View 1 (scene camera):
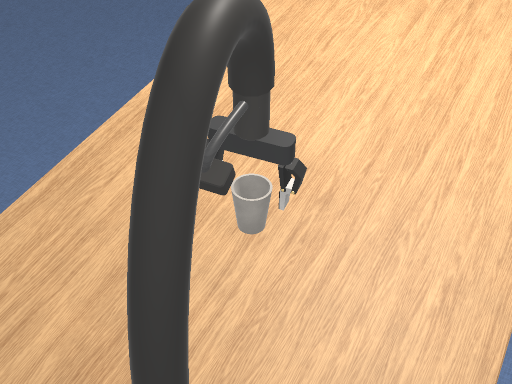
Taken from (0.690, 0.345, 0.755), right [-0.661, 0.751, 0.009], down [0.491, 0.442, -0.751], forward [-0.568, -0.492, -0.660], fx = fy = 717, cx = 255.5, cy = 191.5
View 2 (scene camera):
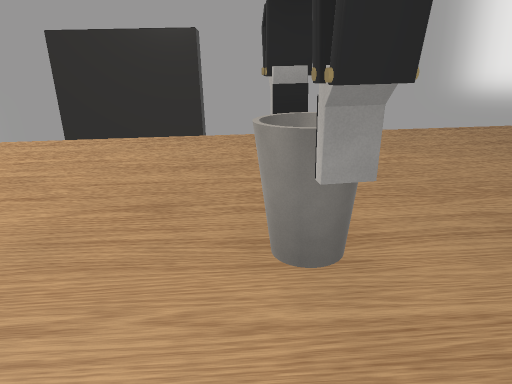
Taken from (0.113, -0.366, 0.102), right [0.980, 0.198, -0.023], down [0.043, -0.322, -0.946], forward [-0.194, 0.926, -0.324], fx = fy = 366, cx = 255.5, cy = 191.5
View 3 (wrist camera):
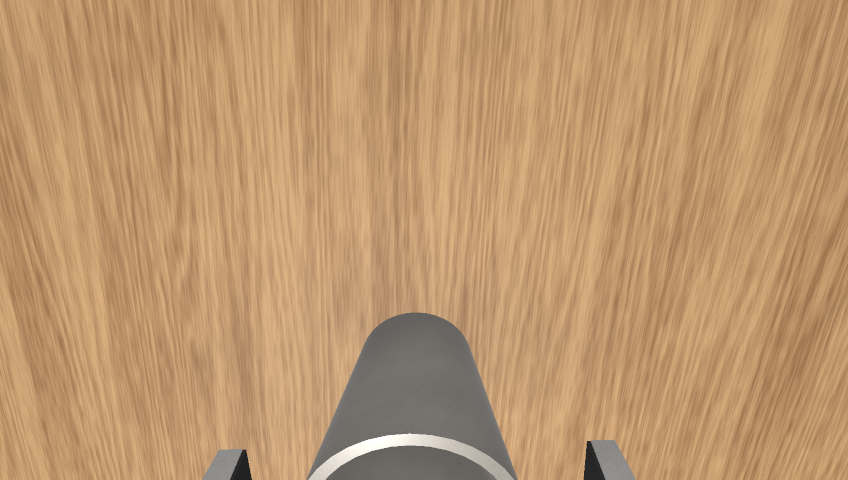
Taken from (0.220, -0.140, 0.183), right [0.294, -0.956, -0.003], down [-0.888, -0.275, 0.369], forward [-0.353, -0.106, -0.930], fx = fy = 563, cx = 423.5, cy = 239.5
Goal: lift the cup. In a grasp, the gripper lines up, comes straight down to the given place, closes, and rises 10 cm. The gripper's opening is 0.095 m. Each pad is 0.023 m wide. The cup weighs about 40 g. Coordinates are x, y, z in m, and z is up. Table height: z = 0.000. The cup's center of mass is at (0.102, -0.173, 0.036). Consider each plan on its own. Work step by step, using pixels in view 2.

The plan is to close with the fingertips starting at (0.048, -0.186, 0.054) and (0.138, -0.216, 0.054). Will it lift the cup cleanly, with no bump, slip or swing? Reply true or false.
Open fingertips: (206, 162) and (392, 186)
Their height above the table: 0.054 m
Way in: clear.
The fingers overlap it by 0.021 m from their tips.
They meet a corner or a slope.
That's too steep for friction to hold.
Answer: false

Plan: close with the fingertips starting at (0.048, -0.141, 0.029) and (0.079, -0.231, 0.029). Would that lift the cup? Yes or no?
Open fingertips: (229, 182) and (244, 247)
Their height above the table: 0.029 m
Way in: clear.
The fingers overlap it by 0.045 m from their tips.
They meet a corner or a slope.
That's too steep for friction to hold.
Answer: No

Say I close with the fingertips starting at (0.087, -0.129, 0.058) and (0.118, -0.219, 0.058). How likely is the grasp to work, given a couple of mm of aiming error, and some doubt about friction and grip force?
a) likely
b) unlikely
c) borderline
Open fingertips: (290, 136) and (341, 177)
Their height above the table: 0.058 m
Way in: clear.
The fingers overlap it by 0.017 m from their tips.
Width at the pads: 0.059 m
Once gripped, the pads press on it head-on.
Weight: about 40 g
Center of mass: (308, 190), 0.000 m horizontally from the middle of where it's gripped
The pads can hold that.
Answer: a

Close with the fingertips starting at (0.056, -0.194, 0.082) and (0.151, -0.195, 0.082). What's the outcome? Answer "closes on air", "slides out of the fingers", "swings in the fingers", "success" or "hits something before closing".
Open fingertips: (212, 111) and (422, 112)
Their height above the table: 0.082 m
Way in: clear.
Between the pads: nothing. They close 0.006 m short of it.
Answer: closes on air
